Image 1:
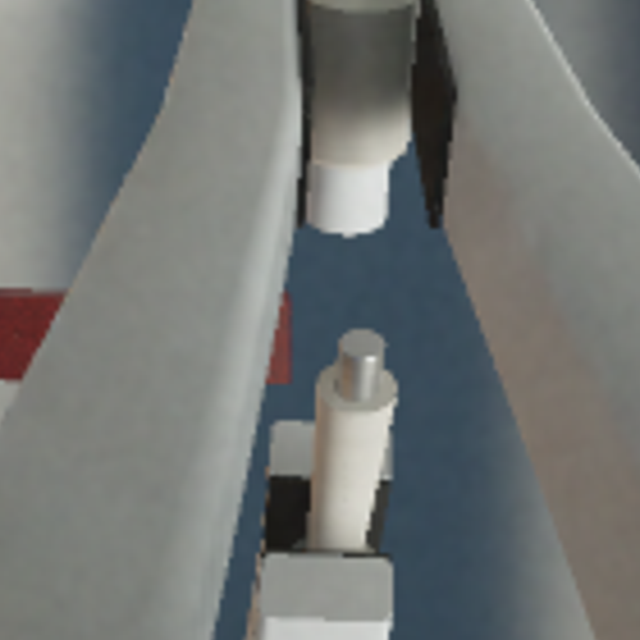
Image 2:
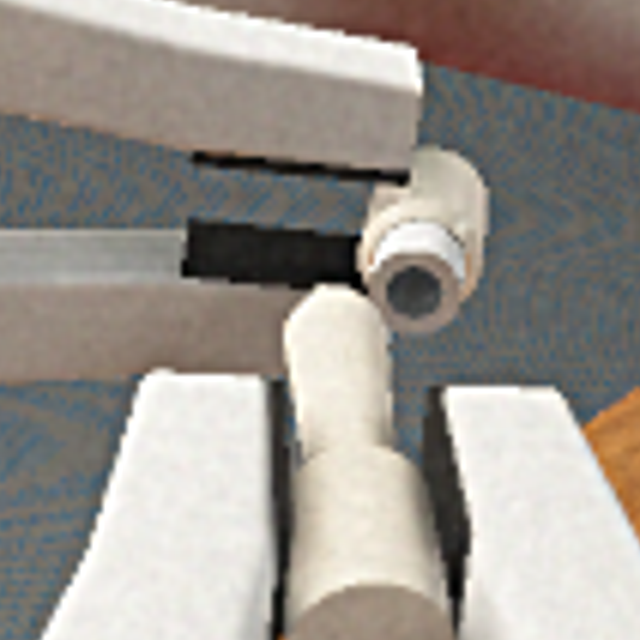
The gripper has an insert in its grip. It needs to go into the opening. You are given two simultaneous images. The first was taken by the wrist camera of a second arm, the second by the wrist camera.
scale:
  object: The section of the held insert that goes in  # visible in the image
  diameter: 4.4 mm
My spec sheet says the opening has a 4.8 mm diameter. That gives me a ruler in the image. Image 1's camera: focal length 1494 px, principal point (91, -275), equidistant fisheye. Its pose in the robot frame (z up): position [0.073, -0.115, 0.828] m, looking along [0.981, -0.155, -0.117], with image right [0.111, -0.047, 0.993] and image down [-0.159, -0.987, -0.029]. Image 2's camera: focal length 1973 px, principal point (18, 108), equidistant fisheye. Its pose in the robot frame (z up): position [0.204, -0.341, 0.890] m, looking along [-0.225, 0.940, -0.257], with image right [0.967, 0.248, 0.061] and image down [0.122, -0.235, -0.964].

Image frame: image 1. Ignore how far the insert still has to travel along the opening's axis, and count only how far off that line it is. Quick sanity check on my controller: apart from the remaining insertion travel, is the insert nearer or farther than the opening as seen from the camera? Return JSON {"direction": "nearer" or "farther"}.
{"direction": "nearer"}
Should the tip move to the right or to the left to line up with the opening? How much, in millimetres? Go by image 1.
2.8 mm left
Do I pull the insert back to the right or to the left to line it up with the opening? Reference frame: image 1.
left
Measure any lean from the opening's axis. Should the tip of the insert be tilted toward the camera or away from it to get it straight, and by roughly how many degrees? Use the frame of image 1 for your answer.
Away from the camera, 9°
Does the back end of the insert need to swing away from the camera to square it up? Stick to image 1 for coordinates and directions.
No
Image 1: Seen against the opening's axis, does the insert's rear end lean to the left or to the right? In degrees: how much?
1° left
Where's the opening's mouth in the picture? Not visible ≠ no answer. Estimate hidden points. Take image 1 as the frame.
(343, 214)
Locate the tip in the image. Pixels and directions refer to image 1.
(362, 343)
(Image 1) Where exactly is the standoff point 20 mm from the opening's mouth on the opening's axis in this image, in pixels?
(328, 386)
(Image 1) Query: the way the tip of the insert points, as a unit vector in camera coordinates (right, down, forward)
[-0.01, -0.95, -0.31]
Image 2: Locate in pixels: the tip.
(331, 306)
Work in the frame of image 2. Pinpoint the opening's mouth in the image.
(414, 293)
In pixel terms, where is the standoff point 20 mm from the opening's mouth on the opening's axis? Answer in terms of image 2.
(396, 392)
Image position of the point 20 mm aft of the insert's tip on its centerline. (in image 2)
(345, 420)
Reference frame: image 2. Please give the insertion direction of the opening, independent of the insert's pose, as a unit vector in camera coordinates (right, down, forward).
[0.25, -0.29, 0.92]
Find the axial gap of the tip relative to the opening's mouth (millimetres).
10.7
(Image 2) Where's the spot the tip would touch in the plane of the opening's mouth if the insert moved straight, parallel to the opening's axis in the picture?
(345, 258)
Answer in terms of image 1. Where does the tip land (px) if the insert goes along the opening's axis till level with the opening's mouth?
(371, 246)
